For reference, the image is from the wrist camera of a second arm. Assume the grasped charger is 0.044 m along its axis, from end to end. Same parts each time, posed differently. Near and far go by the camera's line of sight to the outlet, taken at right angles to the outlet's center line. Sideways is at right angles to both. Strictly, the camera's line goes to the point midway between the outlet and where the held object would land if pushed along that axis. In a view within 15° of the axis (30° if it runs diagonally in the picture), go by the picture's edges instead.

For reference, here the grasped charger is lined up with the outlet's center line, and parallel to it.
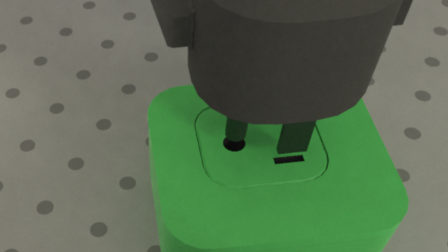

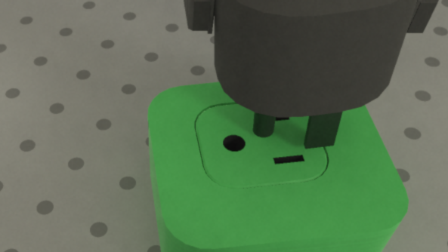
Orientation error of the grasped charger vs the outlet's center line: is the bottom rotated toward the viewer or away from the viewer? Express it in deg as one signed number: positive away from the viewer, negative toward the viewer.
0

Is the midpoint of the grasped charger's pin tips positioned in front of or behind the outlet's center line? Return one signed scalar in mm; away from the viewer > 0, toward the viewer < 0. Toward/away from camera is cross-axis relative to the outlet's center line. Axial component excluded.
4.8
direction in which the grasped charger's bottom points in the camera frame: [0.11, 0.60, 0.79]

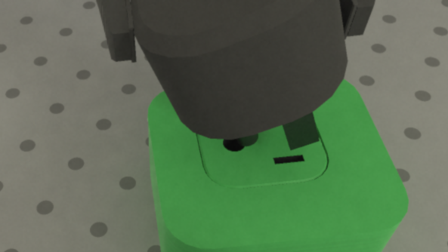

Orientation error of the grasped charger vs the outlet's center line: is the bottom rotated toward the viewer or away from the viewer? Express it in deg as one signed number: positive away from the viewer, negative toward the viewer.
8

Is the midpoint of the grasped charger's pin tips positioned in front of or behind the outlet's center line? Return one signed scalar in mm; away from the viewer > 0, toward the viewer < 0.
1.1
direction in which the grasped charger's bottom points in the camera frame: [0.40, 0.52, 0.76]

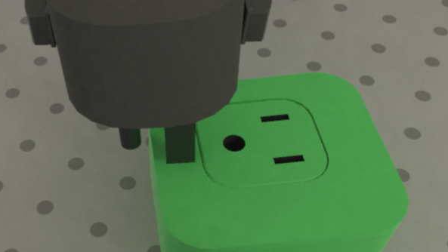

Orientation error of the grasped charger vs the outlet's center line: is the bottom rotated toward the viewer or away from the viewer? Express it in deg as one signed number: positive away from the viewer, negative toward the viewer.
-3

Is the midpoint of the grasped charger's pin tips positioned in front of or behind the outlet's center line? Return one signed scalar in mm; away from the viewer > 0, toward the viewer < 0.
-3.9
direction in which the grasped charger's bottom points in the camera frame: [0.08, 0.63, 0.77]

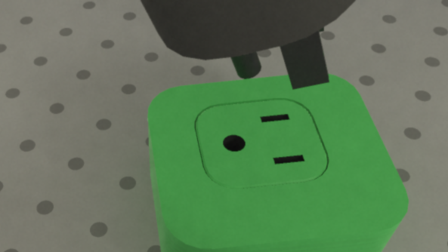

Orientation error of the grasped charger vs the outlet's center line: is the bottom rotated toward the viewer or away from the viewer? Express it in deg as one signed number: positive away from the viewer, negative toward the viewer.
9

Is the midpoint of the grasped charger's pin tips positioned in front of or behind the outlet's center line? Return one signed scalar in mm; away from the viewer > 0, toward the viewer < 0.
-2.9
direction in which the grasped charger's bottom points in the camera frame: [0.41, 0.50, 0.76]

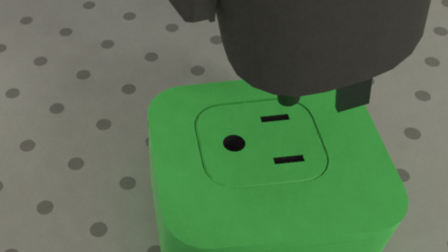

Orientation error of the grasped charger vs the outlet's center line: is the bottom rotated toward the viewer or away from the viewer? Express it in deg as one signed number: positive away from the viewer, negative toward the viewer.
10

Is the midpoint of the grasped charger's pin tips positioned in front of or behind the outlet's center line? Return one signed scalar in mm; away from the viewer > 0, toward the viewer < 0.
5.3
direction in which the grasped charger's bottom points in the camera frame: [0.28, 0.47, 0.84]

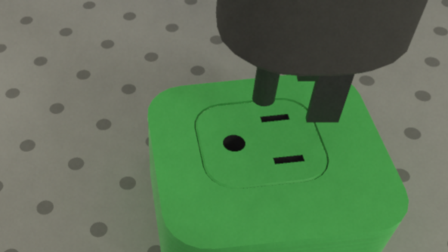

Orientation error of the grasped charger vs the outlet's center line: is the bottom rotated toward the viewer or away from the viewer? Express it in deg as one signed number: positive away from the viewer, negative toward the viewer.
-3
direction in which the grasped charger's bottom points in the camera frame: [0.05, 0.62, 0.78]

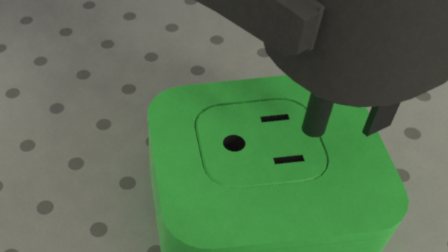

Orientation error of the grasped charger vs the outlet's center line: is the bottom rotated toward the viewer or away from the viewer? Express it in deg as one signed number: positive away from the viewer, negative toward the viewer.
-2
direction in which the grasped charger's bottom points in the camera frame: [0.05, 0.62, 0.78]
